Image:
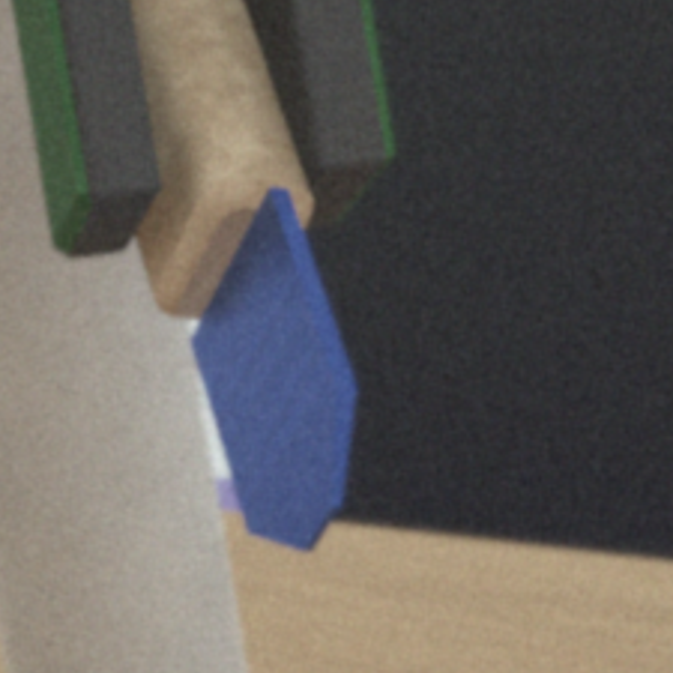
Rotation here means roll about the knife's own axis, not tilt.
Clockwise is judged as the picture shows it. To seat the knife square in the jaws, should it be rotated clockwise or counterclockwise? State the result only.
Counterclockwise
